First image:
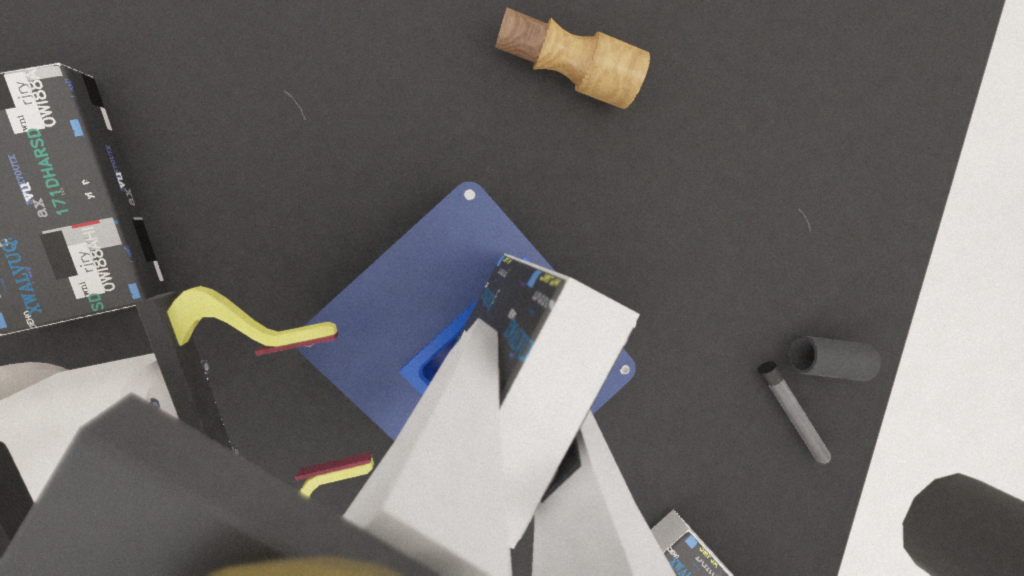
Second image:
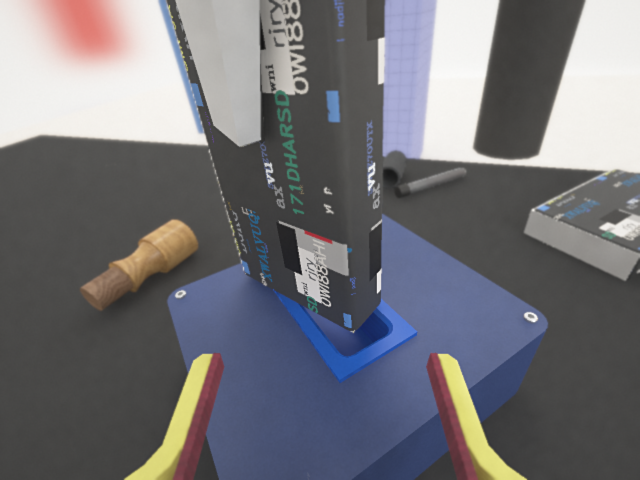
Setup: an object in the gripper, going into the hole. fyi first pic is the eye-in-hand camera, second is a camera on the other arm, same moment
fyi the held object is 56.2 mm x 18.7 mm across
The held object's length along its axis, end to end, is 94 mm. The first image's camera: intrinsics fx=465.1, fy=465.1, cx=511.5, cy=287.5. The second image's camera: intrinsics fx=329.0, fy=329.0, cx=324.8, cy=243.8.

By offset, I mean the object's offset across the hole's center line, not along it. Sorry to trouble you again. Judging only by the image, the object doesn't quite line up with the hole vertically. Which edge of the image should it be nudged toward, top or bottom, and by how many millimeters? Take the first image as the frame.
Bottom, 7 mm
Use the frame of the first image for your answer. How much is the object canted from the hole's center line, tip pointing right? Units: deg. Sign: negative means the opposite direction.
-1
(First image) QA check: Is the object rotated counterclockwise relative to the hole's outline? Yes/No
Yes
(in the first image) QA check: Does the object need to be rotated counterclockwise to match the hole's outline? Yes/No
No
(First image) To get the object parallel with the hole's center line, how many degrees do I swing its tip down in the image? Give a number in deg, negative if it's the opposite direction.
0
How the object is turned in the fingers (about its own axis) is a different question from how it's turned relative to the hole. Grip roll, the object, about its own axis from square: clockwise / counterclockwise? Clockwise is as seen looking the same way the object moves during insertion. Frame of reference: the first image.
Counterclockwise
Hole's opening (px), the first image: [487, 340]
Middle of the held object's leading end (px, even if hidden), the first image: [490, 325]
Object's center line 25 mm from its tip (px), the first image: [497, 340]
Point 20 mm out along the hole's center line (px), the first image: [492, 354]
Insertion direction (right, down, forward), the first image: [-0.13, -0.13, 0.98]
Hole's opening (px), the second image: [324, 291]
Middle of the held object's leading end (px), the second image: [307, 287]
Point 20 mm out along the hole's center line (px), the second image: [319, 249]
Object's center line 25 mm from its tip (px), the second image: [299, 233]
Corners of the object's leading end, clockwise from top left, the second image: [245, 274], [274, 254], [381, 303], [354, 333]
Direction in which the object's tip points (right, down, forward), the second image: [0.08, 0.82, 0.57]
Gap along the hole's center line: 1 mm
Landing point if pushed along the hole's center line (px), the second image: [308, 288]
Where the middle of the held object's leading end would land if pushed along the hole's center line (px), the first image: [490, 325]
